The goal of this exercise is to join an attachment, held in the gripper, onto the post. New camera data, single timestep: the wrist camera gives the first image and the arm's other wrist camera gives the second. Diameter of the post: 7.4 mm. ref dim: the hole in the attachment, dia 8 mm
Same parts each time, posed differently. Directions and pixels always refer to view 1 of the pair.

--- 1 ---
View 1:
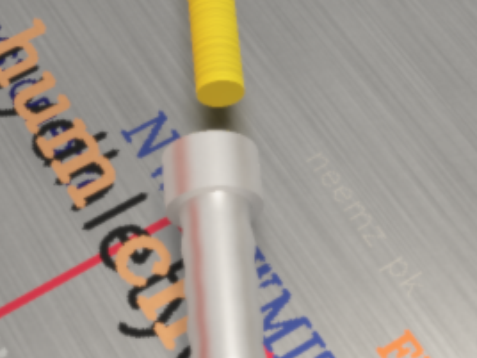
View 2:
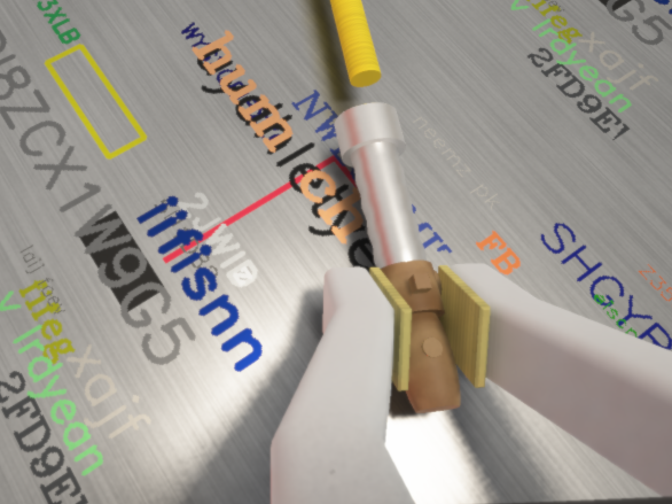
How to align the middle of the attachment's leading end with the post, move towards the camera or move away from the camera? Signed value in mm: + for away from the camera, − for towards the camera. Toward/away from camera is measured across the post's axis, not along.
-0.3
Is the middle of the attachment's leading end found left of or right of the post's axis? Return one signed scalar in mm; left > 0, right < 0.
2.5
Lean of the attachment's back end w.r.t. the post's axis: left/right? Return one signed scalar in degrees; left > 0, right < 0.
0
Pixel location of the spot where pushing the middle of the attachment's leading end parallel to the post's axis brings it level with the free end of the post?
[204, 96]

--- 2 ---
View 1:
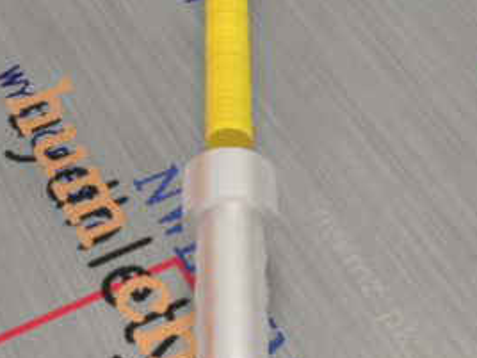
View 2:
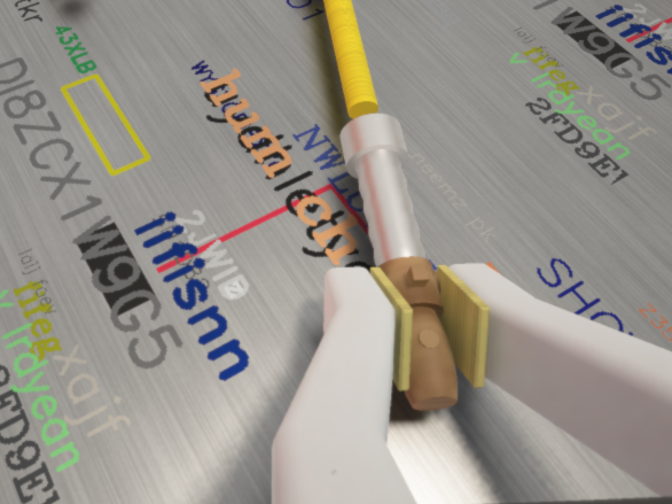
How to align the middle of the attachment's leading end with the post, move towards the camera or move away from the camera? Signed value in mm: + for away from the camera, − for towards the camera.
1.3
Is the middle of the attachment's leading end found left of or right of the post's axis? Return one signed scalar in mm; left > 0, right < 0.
0.1
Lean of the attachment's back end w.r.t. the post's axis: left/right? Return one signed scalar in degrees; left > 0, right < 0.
0
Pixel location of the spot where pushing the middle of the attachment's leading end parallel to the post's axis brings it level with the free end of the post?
[228, 138]
